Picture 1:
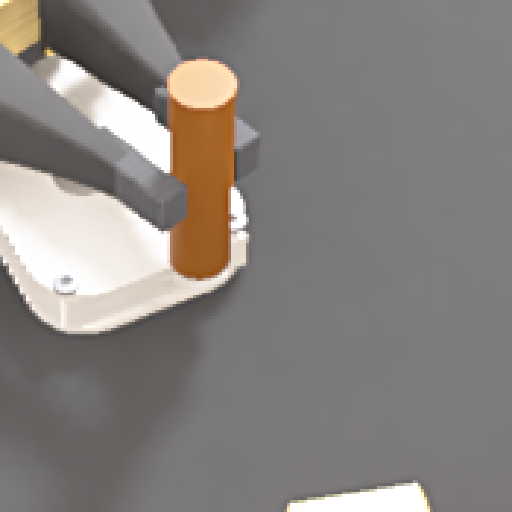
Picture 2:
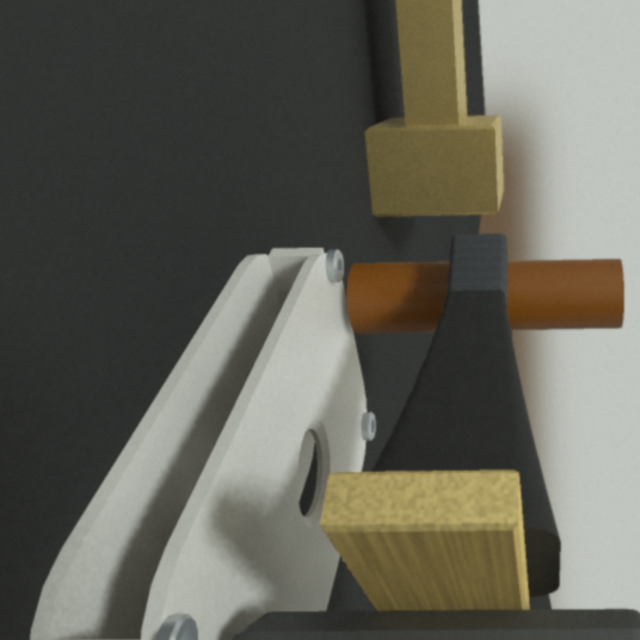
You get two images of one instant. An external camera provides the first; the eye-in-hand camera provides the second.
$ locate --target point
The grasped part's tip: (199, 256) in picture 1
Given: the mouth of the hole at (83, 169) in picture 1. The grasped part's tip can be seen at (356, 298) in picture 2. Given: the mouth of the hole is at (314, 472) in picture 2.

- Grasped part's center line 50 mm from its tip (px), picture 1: (202, 97)
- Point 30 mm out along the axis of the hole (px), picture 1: (79, 76)
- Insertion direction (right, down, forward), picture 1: [-0.05, 0.66, 0.75]
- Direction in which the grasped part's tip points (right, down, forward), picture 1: [-0.05, 0.66, 0.75]
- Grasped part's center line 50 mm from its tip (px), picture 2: (602, 293)
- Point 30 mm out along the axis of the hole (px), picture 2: (489, 470)
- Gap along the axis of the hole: 1.7 mm
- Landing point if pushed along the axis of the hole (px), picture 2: (348, 298)
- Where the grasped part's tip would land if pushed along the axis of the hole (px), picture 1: (199, 261)
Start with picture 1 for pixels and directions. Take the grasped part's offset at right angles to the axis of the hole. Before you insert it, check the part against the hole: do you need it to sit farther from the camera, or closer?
Farther
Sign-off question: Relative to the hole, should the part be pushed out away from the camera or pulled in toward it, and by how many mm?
Out away from the camera, 28.6 mm
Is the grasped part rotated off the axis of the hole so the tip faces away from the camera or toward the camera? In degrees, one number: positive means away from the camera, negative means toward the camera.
0
